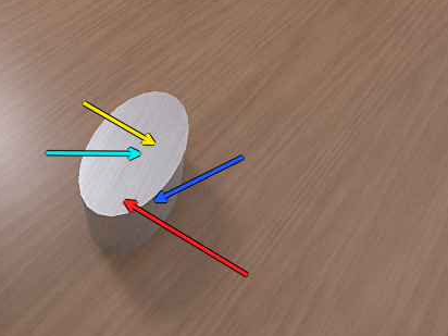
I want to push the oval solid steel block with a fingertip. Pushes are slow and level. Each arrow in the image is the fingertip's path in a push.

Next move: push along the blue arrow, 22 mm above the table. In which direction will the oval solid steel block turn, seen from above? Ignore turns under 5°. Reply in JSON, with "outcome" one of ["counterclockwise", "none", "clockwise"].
{"outcome": "clockwise"}
